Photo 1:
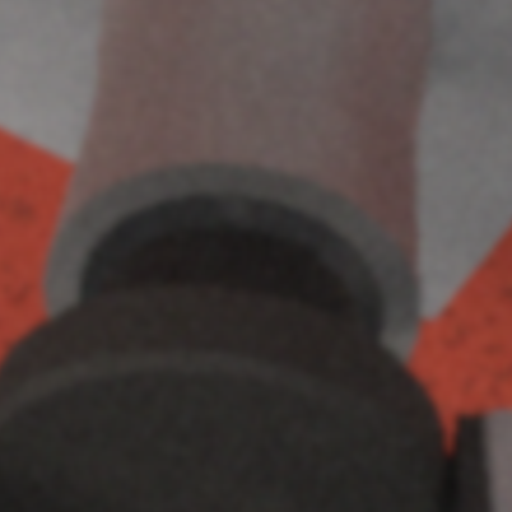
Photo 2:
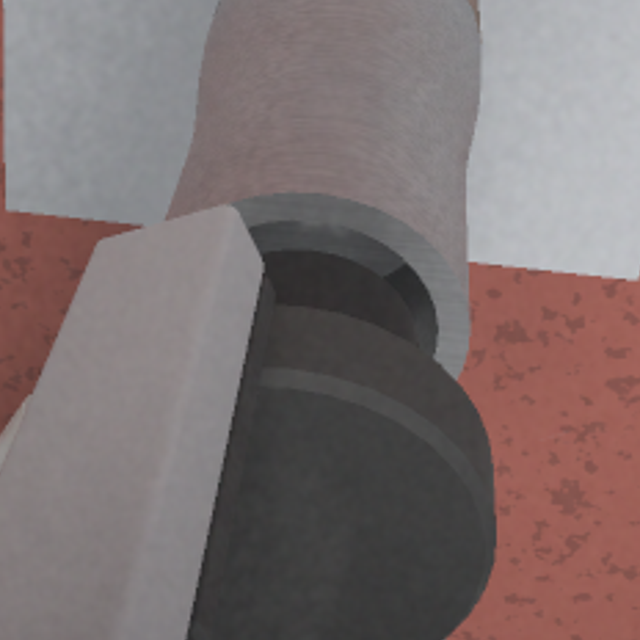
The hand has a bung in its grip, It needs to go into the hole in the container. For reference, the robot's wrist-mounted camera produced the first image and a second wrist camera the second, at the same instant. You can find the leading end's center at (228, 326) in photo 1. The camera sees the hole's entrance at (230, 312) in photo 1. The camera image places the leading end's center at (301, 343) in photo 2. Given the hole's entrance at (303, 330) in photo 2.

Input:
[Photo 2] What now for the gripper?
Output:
It's lined up and straight, so push it straight in.
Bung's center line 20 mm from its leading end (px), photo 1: (209, 487)
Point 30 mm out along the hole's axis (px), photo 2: (264, 589)
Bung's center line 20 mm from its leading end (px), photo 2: (276, 506)
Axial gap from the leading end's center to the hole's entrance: 1.9 mm
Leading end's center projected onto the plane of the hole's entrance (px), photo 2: (303, 330)
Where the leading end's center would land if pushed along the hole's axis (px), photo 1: (230, 312)
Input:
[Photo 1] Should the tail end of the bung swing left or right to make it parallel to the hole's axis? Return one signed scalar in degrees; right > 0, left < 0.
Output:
0
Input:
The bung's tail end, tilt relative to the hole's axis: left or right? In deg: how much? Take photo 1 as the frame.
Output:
0 deg
